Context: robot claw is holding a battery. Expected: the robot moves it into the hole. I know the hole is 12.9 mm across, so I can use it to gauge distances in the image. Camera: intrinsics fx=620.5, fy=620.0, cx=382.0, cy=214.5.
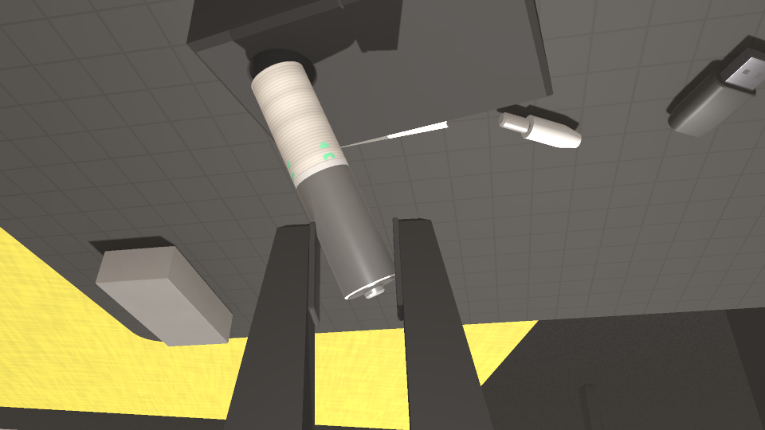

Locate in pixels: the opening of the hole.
(282, 73)
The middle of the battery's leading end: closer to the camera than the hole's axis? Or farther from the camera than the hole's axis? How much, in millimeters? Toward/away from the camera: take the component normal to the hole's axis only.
Closer, 3.0 mm
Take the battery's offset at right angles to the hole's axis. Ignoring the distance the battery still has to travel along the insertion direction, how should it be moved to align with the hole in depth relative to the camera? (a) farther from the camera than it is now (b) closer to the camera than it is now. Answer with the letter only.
a
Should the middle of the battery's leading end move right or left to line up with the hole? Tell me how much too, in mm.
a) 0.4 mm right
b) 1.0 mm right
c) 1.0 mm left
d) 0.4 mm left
b
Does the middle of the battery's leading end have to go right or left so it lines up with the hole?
Right
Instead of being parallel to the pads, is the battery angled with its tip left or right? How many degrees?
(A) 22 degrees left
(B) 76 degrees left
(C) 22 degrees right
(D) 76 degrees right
A
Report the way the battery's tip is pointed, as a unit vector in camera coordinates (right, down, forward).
[-0.42, -0.89, 0.19]
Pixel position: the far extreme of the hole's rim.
(280, 95)
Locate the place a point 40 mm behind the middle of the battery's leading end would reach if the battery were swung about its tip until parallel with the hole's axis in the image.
(259, 269)
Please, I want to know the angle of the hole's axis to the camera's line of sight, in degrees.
48 degrees
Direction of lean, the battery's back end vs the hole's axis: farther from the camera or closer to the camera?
Farther
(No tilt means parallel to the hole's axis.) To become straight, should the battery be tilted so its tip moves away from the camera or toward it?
It should be tilted so its tip moves away from the camera.
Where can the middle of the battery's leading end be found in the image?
(276, 76)
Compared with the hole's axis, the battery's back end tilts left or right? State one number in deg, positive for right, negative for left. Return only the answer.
+27
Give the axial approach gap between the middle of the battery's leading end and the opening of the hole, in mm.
3.4 mm
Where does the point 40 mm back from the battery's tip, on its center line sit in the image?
(363, 267)
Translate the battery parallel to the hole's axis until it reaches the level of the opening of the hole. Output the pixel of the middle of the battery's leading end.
(277, 62)
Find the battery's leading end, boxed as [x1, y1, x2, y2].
[251, 60, 301, 90]
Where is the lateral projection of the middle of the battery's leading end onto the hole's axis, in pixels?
(281, 87)
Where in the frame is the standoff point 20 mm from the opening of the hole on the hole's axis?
(275, 157)
